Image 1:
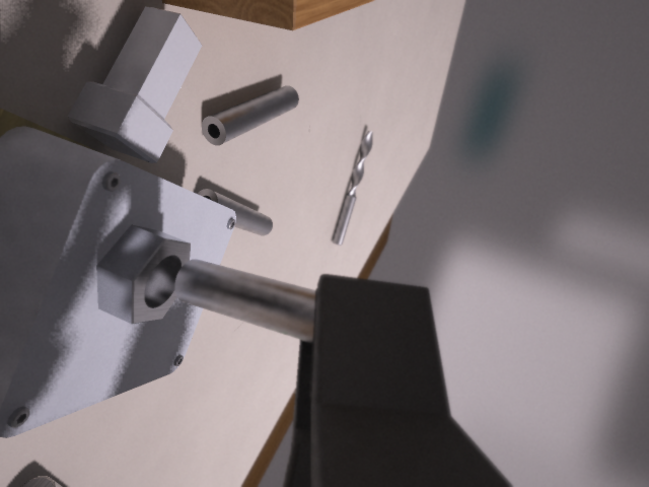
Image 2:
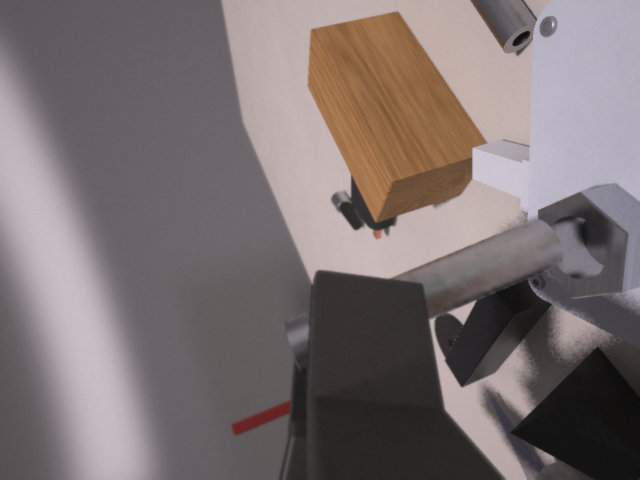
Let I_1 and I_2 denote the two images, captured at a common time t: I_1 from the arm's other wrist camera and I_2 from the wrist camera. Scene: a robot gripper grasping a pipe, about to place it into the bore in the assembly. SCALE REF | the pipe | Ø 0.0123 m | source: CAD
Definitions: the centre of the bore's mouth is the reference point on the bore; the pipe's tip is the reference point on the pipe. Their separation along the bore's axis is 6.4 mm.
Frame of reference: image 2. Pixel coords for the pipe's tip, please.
(544, 242)
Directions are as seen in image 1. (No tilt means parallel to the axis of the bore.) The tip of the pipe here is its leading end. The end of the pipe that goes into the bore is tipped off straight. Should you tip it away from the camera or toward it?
toward
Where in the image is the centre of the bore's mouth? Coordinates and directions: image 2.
(575, 248)
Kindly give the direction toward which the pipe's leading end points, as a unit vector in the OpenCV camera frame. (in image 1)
[-0.90, -0.19, 0.39]
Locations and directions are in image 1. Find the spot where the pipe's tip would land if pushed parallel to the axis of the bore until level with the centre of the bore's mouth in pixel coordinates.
(171, 272)
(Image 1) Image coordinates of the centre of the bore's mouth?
(164, 281)
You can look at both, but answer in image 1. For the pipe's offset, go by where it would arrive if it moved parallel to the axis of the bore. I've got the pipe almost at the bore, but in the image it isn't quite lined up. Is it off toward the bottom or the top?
top
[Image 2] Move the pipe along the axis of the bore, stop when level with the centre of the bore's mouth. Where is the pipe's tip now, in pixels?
(565, 237)
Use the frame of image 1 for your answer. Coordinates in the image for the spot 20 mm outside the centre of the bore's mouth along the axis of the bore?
(227, 308)
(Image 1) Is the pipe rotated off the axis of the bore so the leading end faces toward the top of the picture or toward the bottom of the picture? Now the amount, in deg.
down, 5°
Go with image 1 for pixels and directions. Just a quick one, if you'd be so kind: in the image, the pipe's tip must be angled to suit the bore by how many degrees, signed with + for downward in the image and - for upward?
-5°
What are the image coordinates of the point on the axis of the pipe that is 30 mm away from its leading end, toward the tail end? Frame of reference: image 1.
(284, 307)
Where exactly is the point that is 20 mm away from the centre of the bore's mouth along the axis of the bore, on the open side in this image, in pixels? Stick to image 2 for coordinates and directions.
(504, 268)
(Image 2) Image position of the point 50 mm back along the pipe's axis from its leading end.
(350, 323)
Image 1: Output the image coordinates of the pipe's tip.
(191, 280)
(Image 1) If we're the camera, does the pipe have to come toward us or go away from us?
toward us
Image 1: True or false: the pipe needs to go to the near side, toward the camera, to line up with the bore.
True
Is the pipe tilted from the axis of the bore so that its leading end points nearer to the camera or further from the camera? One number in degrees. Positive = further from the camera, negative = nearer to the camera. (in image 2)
-12
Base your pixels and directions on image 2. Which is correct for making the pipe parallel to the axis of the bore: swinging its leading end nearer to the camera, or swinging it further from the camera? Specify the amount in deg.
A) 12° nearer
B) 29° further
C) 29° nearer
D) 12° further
D
